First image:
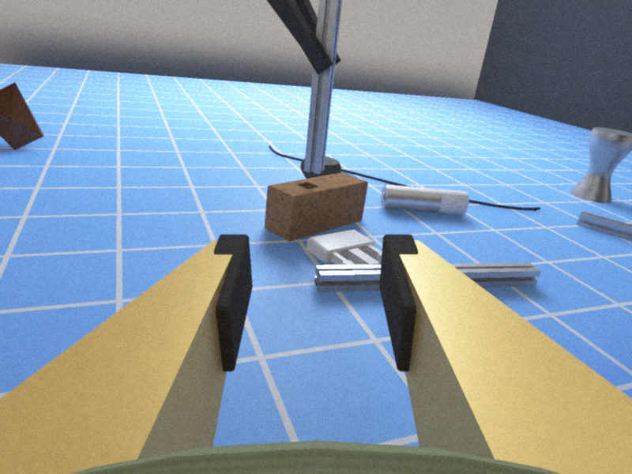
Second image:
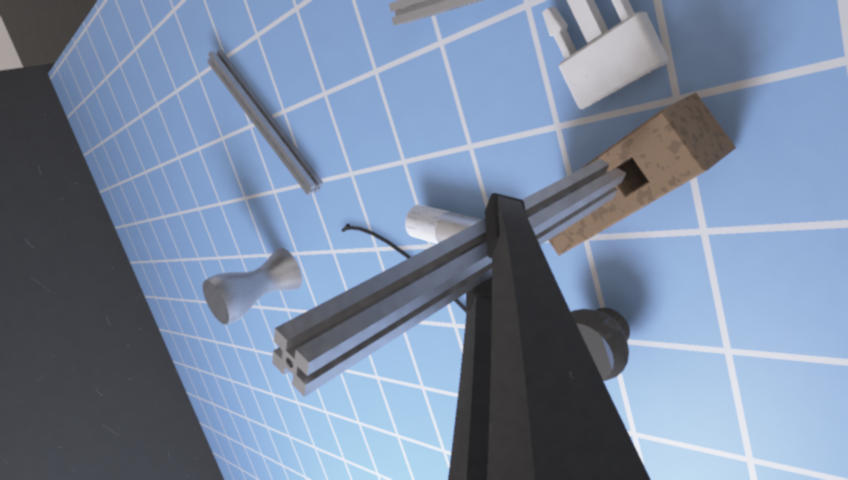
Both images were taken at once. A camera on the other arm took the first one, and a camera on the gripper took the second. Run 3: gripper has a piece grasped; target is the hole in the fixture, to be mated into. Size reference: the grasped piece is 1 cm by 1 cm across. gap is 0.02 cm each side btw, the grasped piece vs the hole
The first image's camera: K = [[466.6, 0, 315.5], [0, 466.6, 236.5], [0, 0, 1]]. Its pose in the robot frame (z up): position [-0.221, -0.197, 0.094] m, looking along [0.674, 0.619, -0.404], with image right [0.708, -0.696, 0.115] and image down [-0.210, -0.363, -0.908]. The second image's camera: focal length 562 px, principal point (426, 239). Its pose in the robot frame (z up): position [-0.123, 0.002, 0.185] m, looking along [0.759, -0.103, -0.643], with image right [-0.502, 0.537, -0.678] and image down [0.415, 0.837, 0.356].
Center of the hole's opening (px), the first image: (307, 185)
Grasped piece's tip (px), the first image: (314, 170)
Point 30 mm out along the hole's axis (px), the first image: (313, 138)
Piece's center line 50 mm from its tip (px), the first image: (322, 87)
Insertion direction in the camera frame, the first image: [-0.11, 0.91, 0.40]
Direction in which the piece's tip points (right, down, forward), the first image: [-0.10, 0.90, 0.43]
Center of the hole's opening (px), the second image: (628, 176)
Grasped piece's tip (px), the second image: (607, 178)
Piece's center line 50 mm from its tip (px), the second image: (526, 225)
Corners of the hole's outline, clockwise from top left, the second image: (608, 172), (631, 156), (648, 181), (625, 196)
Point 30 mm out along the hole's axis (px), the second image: (585, 203)
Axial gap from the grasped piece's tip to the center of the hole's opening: 10.8 mm
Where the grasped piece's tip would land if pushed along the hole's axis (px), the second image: (621, 169)
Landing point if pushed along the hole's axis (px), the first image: (312, 186)
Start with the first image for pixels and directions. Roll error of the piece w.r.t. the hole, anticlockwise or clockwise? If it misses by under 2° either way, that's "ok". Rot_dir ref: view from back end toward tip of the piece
Anticlockwise
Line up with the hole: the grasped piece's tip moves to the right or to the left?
Left
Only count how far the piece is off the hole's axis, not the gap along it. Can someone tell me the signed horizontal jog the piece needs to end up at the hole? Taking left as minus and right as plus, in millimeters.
-2.8 mm
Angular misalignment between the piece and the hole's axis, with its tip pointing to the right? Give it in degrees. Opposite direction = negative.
+1
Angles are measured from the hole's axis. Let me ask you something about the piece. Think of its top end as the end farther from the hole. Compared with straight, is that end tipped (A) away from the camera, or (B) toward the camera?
B
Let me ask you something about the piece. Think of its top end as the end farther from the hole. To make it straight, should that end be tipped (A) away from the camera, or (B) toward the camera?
A
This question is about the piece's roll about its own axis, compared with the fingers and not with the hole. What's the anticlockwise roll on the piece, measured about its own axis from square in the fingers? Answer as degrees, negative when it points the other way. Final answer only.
0
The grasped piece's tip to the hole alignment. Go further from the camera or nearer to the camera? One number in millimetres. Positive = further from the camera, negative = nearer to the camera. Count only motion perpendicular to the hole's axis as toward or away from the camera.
+2.0
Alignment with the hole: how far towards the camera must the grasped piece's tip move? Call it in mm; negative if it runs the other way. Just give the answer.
-2.0
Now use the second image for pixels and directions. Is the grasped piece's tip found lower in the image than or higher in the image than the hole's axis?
Higher
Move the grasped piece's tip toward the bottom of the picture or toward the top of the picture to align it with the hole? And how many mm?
Down, 1.9 mm
